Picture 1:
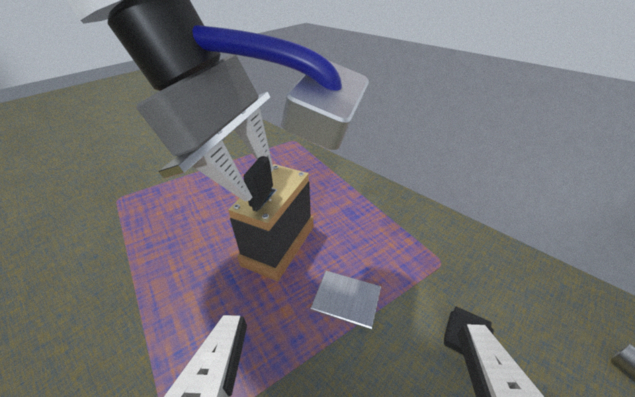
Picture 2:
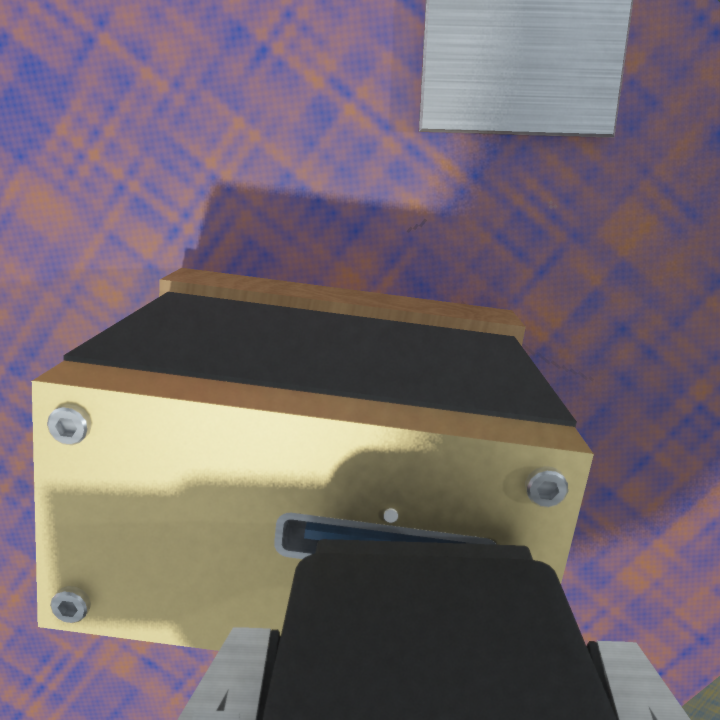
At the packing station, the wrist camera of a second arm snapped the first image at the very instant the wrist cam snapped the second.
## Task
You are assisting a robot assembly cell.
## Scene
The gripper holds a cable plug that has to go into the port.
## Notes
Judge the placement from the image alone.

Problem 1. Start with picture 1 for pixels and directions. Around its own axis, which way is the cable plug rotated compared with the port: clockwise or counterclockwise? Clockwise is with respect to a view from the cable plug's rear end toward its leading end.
counterclockwise

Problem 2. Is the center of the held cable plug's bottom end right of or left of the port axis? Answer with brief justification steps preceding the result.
Leading end at (262, 200), port at (265, 198)
Gap along the axis ≈ 1.9 mm
Pushed straight in, it lands at (262, 202)
Its miss has a component of 3.1 px left
Scale that way ≈ 1.12 px/mm
Offset = 3.1 / 1.12 = 2.8 mm
So: left

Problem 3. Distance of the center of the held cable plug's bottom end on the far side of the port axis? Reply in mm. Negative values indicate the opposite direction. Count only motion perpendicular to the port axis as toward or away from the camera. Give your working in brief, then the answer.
Picture 1: leading end at (262, 200), port at (265, 198)
Picture 2: leading end at (422, 556), port at (385, 547)
Let g be the gap along the axis, d the offset away from picture 1's camera, and s the offset to the right in picture 1
s ≈ -2.8 mm
In picture 1 it looks -1.3 mm out along the axis: 0.77 g + 0.64 d = -1.3
In picture 2 it looks 5.2 mm across the axis (right is positive): -0.86 d - 0.51 s = 5.2
Solving: g = 2.0 mm, d = -4.4 mm
So: -4.4

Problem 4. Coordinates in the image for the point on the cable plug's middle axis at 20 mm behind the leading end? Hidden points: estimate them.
(259, 182)

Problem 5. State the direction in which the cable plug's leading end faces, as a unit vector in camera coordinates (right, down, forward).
[0.01, 0.76, 0.65]

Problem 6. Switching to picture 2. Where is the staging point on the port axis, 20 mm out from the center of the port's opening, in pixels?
(385, 644)

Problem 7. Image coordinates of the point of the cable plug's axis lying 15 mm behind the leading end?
(428, 628)

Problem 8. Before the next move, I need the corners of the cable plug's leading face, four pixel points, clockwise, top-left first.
(317, 537), (529, 544), (526, 575), (317, 568)

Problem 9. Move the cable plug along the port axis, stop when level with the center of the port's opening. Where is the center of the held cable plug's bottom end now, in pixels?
(421, 548)

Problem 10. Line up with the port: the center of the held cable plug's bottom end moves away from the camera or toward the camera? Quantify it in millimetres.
0.4 mm toward
